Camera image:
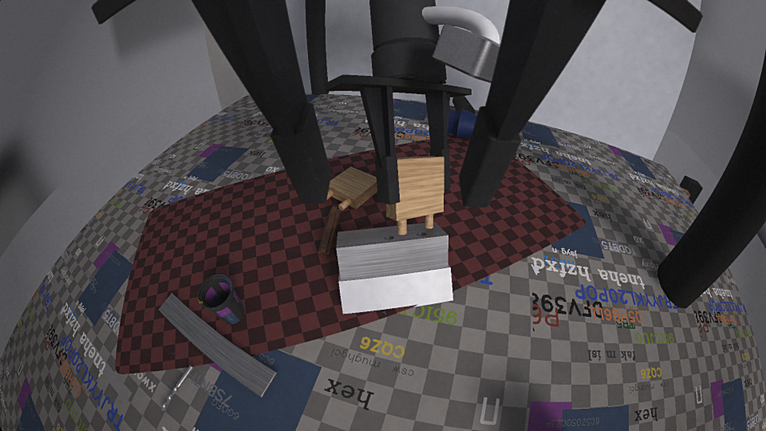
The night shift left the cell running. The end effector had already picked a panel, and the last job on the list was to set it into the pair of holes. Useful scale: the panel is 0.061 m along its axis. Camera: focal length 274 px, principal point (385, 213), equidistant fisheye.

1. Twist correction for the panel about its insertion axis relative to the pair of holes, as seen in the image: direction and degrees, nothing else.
clockwise 22°
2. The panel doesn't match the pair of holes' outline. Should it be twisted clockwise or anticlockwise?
clockwise
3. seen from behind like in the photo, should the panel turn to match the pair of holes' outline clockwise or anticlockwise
clockwise
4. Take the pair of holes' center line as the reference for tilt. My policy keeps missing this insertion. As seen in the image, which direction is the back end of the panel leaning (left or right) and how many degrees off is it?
Right, 2 degrees
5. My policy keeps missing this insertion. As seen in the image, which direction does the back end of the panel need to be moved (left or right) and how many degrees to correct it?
Left, 2 degrees
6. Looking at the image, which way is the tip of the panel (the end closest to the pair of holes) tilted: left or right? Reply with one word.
left
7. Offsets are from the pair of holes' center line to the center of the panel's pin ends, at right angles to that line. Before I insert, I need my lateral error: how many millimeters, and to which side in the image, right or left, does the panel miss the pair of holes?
8.8 mm, right
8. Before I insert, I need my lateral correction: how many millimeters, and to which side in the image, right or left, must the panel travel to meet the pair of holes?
8.8 mm, left
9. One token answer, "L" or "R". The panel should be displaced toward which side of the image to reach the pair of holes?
L
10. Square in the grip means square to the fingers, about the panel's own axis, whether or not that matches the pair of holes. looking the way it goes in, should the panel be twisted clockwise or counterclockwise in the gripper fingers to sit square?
counterclockwise
